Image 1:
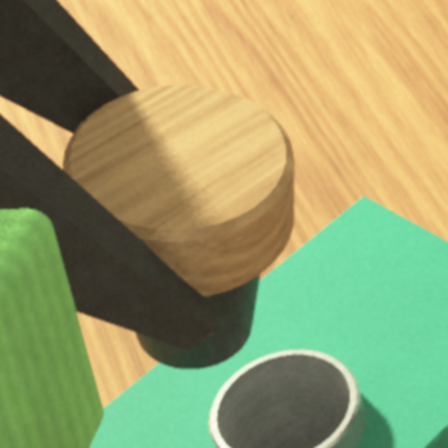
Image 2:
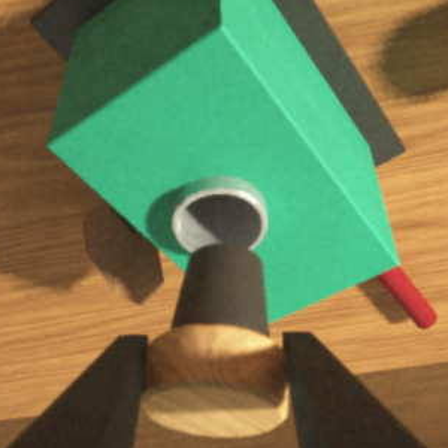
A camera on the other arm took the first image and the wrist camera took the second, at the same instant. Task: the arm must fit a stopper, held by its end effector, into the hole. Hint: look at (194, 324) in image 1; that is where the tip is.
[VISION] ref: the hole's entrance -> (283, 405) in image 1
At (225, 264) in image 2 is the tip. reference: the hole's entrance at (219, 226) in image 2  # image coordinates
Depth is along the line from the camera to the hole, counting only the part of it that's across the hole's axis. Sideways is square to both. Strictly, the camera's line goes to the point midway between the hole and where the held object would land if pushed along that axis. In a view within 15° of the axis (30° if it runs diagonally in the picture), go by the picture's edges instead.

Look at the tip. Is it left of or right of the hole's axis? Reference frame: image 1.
Left
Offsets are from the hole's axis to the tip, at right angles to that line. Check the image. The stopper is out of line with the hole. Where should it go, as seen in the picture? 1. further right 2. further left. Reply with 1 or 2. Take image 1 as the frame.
1
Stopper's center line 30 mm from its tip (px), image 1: (181, 178)
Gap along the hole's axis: 21.2 mm
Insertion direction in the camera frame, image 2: [-0.02, -0.74, 0.67]
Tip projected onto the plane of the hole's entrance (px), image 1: (231, 414)
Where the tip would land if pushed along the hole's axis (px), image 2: (224, 201)
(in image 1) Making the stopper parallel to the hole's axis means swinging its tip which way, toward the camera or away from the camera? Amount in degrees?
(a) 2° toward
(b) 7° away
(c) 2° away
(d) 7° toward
d
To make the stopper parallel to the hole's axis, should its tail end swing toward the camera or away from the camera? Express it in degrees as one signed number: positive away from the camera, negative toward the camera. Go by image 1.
7
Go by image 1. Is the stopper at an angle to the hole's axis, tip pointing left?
Yes
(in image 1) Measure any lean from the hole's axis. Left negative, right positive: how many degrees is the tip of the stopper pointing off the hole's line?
-11°
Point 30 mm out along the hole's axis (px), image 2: (221, 319)
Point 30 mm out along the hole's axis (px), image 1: (234, 273)
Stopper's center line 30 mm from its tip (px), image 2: (214, 392)
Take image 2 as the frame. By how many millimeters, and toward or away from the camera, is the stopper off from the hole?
8.0 mm toward the camera.
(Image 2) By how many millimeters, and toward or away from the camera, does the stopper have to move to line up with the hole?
8.0 mm away from the camera.
